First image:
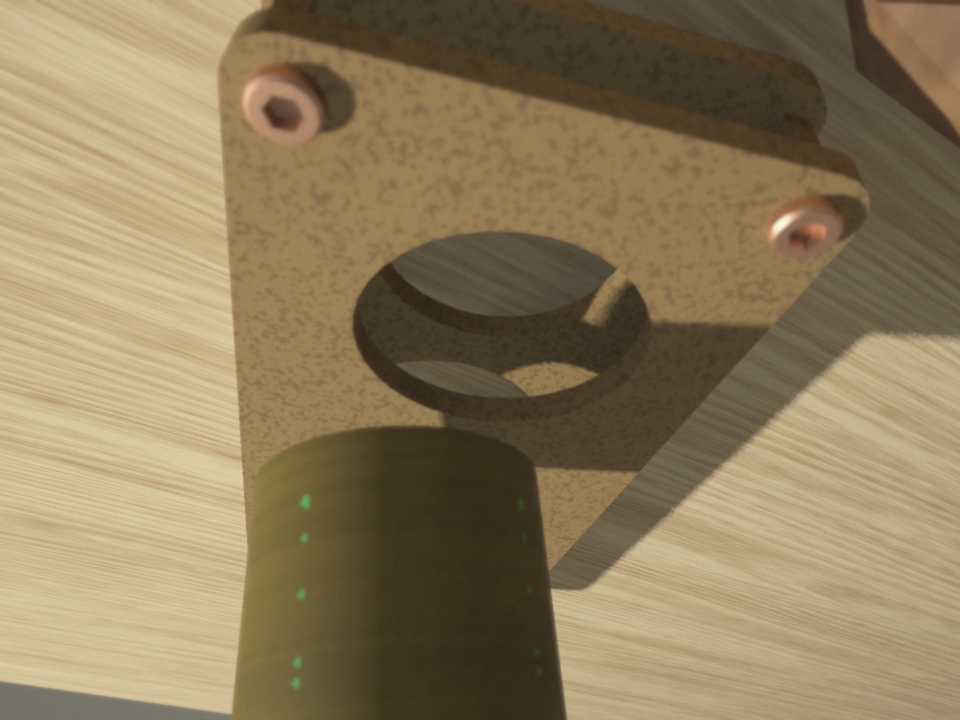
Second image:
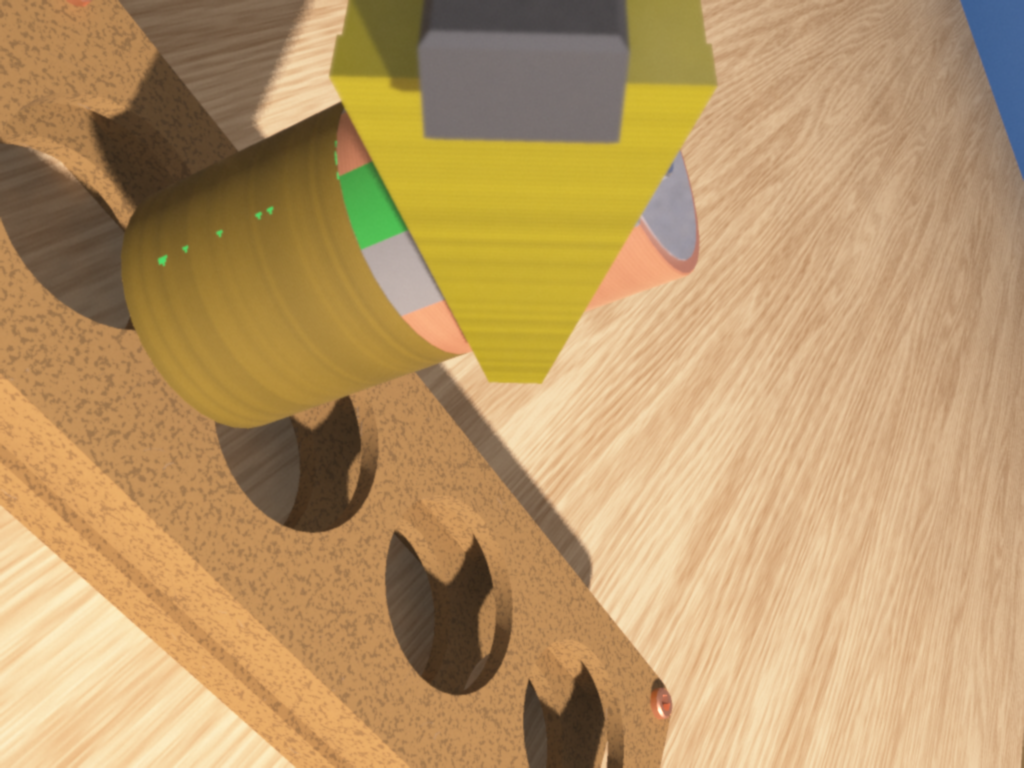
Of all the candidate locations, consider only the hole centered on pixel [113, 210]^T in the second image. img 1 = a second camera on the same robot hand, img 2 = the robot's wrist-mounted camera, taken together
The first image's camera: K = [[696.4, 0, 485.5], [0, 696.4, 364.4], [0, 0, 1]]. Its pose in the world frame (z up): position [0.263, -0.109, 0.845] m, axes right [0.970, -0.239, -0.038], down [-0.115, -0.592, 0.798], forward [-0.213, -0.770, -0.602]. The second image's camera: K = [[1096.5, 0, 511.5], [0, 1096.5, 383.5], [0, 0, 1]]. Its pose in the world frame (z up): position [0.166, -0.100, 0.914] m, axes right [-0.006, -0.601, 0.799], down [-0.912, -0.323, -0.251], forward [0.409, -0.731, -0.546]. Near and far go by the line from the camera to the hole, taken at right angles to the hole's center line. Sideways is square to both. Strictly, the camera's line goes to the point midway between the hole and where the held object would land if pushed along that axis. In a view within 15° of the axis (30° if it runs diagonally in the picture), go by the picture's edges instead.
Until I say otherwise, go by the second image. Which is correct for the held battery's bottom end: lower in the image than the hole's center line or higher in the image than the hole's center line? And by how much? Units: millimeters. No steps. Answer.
17 mm lower
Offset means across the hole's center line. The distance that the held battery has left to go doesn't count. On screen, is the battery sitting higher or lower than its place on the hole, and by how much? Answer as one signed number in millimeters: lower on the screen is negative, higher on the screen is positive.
-17 mm
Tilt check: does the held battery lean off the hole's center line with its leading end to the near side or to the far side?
near side
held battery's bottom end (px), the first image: (399, 484)
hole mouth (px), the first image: (500, 342)
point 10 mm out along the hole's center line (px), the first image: (498, 416)
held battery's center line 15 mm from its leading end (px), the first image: (400, 614)
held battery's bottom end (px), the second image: (217, 308)
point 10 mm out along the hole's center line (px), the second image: (159, 185)
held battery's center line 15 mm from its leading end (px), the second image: (307, 270)
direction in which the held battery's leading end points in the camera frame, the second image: [-0.86, 0.29, 0.41]
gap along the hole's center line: 12 mm
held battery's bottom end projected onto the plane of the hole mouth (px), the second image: (161, 332)
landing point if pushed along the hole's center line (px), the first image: (409, 403)
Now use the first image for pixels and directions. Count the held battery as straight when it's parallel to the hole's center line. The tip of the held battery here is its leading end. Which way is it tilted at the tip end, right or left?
left
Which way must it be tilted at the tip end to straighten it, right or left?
right
